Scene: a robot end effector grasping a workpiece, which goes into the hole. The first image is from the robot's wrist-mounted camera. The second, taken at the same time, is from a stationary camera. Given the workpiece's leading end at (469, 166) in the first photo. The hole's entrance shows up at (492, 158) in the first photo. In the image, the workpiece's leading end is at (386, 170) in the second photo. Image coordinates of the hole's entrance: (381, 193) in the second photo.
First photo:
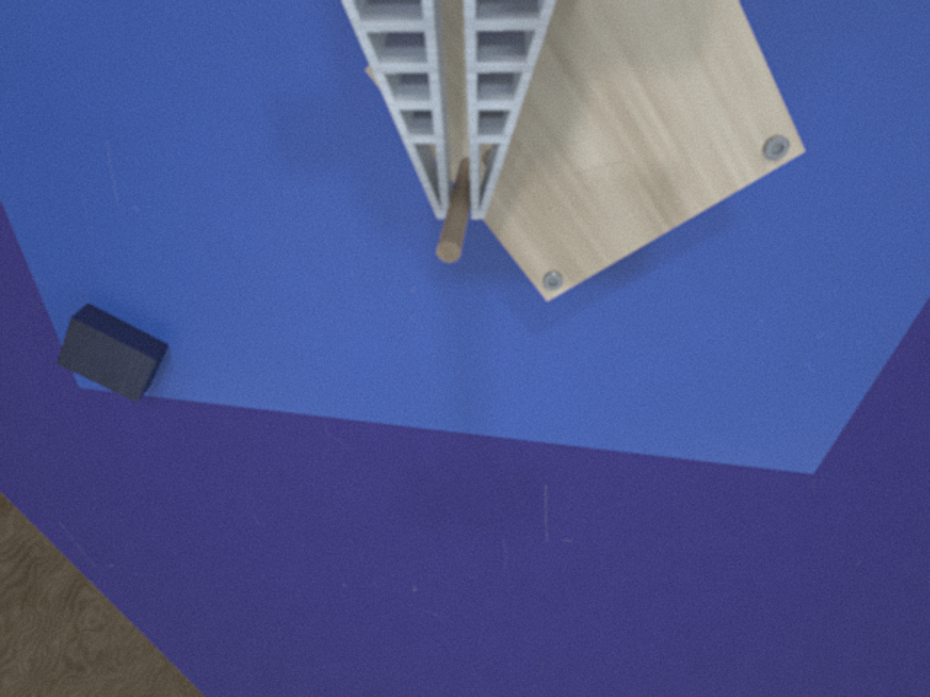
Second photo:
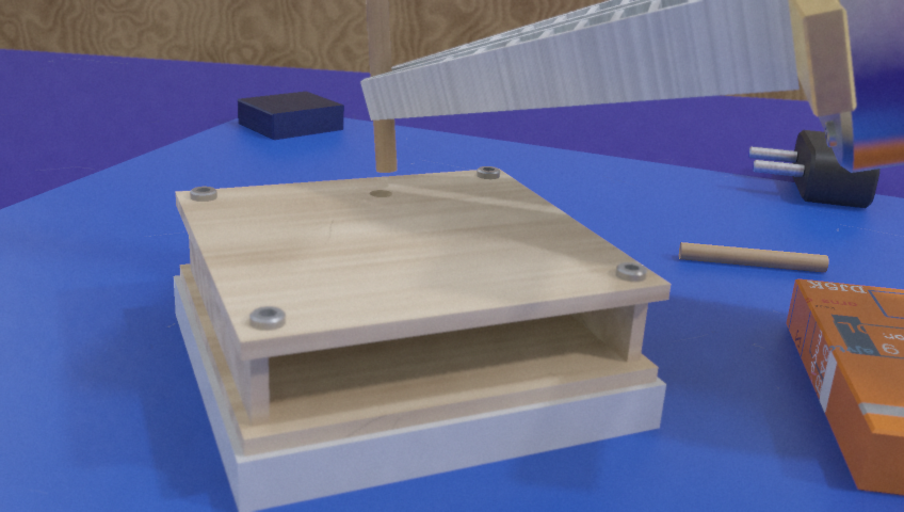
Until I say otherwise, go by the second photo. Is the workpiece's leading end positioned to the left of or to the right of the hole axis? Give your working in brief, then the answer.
Leading end at (386, 170), hole at (381, 193)
Gap along the axis ≈ 3.9 mm
Pushed straight in, it lands at (386, 185)
Its miss has a component of 5.0 px to the right
Scale that way ≈ 4.22 px/mm
Offset = 5.0 / 4.22 = 1.2 mm
Answer: right

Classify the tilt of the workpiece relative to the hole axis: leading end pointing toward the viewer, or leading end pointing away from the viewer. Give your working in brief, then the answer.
Leading end at (386, 170)
30 mm back along its center line: (379, 42)
If it were straight, that would be at (390, 43)
The difference has a component of 1.2 px away from the viewer
At about 0.74 px/mm, that's 1.2 / 0.74 = 1.6 mm
Its rear end leans asin(1.6 / 30) = 3° that way, so its leading end points toward the viewer
Answer: toward

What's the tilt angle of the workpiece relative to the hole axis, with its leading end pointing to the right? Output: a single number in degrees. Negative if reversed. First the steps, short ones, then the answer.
Leading end at (386, 170)
30 mm back along its center line: (379, 42)
If it were straight, that would be at (390, 43)
The difference has a component of 11.0 px to the left
At about 4.4 px/mm, that's 11.0 / 4.4 = 2.5 mm
Its rear end leans asin(2.5 / 30) = 5° that way, so its leading end points to the right
Answer: 5

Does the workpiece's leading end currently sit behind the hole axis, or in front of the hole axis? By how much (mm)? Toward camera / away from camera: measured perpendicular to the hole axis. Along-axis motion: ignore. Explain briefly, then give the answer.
The second photo: leading end at (386, 170), hole at (381, 193)
The first photo: leading end at (469, 166), hole at (492, 158)
Let g be the gap along the axis, d the offset away from the second photo's camera, and s the offset to the right in the second photo
s ≈ 1.2 mm
In the second photo it looks 5.6 mm out along the axis: 0.95 g + 0.32 d = 5.6
In the first photo it looks -5.9 mm across the axis (right is positive): -0.91 d - 0.42 s = -5.9
Solving: g = 3.9 mm, d = 5.9 mm
Answer: 5.9 mm behind

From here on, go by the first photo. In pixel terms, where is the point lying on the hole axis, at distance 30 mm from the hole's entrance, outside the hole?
(486, 202)

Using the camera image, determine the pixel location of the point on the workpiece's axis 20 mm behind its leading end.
(460, 202)

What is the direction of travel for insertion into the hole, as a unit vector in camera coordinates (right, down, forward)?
[0.08, -0.59, 0.80]

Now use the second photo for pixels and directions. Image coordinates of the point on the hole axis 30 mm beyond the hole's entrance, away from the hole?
(384, 65)

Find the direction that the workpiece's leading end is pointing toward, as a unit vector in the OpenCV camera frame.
[0.03, 0.95, 0.32]

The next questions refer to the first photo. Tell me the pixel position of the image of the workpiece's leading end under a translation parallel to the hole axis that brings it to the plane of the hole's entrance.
(470, 161)

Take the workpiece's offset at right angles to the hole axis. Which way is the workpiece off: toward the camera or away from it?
Away from the camera, 1.8 mm.
